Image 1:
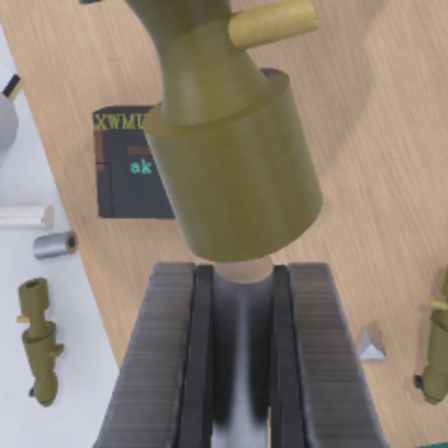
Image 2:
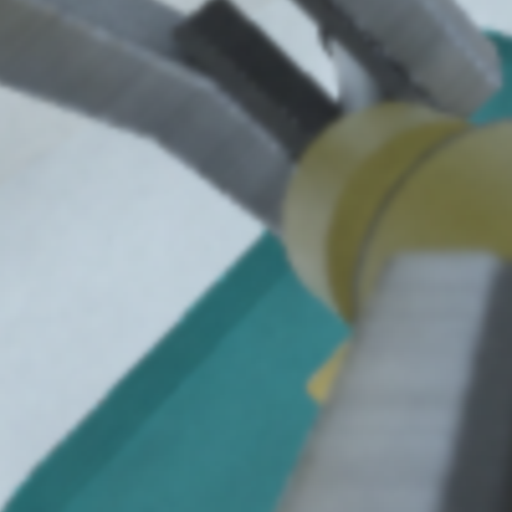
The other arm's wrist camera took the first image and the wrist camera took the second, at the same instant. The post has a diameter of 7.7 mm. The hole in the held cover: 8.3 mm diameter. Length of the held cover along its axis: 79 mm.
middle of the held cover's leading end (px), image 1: (252, 212)
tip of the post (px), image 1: (243, 263)
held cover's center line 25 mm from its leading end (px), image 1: (191, 23)
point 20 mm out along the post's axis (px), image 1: (247, 114)
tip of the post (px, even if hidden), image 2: (391, 167)
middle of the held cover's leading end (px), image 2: (385, 205)
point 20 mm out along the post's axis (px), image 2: (414, 269)
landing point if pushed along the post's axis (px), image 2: (378, 169)
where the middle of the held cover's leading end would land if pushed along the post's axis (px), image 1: (251, 267)
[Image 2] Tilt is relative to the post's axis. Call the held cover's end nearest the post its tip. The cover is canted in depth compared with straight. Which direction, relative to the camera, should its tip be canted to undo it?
Toward the camera
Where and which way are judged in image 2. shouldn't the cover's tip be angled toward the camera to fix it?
yes
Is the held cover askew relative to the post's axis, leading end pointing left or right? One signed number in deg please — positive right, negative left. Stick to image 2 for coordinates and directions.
-13.2
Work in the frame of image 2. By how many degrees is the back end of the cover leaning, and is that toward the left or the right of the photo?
13.2°, toward the right.
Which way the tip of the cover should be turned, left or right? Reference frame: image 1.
It should be turned to the left.
